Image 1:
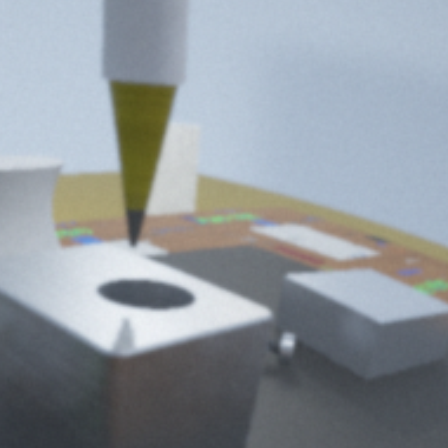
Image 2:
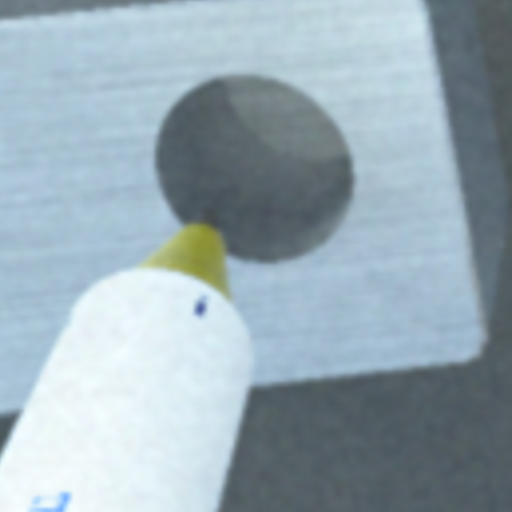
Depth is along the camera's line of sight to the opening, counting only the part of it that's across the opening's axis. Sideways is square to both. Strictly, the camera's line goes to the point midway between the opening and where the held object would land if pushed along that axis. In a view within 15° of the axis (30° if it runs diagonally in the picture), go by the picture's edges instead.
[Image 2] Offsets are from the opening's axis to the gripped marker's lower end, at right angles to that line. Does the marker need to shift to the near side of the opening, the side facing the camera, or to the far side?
near
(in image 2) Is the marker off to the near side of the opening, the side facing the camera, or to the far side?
far
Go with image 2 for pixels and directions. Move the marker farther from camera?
No
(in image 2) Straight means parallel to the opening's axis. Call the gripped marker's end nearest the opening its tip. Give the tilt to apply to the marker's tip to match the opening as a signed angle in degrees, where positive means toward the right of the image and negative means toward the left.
+3.9°
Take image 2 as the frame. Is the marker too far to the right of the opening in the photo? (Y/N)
N
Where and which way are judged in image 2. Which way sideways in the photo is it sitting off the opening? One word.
left
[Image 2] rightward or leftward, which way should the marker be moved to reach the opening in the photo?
rightward
